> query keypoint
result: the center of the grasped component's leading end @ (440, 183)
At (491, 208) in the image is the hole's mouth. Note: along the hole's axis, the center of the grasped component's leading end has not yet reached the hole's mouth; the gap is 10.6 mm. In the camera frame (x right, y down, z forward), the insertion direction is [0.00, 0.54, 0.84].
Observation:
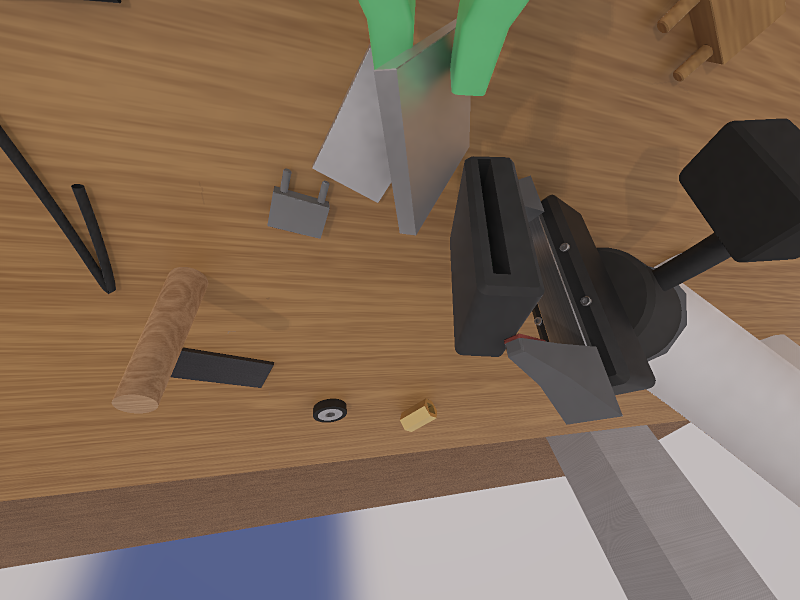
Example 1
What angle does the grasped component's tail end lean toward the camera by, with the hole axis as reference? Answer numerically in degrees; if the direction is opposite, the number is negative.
-8.1
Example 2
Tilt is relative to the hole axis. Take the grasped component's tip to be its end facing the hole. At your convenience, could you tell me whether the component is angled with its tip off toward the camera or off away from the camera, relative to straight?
Toward
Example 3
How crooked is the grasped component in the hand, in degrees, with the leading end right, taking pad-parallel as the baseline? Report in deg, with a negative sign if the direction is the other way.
10.1
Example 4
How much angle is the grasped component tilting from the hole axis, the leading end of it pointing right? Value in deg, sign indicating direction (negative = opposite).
10.1
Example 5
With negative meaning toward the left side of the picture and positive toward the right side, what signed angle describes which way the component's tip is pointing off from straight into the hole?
+10.1°
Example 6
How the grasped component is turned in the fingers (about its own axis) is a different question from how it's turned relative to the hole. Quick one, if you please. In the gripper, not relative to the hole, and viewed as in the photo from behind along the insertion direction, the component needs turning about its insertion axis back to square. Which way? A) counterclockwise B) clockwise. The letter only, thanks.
A
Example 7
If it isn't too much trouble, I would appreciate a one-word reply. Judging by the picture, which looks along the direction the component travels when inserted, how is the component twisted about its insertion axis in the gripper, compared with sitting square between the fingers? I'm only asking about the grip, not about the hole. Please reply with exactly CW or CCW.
CW
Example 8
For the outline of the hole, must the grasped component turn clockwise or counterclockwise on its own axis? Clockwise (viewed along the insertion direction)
counterclockwise
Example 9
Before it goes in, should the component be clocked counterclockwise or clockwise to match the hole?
counterclockwise
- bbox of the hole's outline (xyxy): [477, 158, 511, 274]
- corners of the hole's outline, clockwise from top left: (477, 158), (490, 159), (511, 274), (493, 273)
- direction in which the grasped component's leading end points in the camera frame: [0.13, 0.68, 0.72]
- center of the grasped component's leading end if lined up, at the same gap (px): (498, 185)
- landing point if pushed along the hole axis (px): (437, 205)
